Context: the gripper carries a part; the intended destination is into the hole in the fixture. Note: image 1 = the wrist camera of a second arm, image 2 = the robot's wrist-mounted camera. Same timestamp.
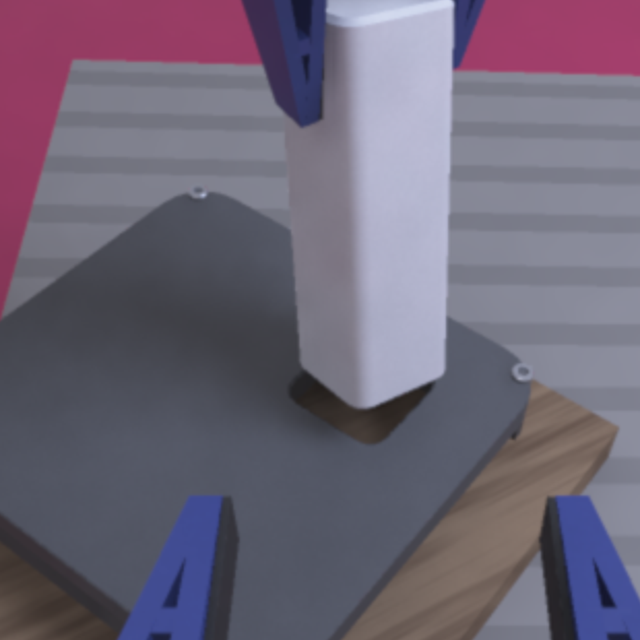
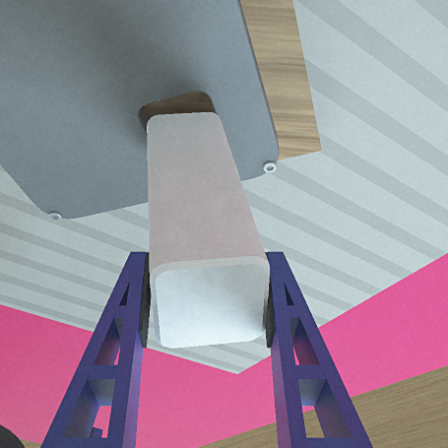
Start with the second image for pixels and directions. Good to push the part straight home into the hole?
Not yet. Tilt the part's rear end 5° left and 15° to the far side, pivoting on its tip. Turn it 18° counterclockwise, as seen from its rear end. Move the part 0.001 m left and 0.002 m to the near side. Then guide it straight in.
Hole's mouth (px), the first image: (362, 385)
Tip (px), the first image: (372, 369)
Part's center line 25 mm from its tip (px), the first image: (370, 275)
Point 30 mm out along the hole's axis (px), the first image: (366, 296)
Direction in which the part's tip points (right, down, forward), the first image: [0.01, 0.81, 0.58]
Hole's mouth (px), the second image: (182, 128)
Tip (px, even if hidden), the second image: (184, 146)
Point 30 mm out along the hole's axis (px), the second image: (179, 184)
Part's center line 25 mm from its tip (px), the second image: (190, 179)
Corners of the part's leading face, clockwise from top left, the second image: (149, 117), (217, 113), (217, 172), (154, 176)
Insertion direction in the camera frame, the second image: [0.00, -0.74, 0.67]
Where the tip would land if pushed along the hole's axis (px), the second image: (185, 133)
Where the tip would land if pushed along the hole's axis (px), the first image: (371, 390)

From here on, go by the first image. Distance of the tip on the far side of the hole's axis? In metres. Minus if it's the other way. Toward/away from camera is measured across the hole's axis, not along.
-0.001

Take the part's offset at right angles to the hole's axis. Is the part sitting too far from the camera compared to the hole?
No
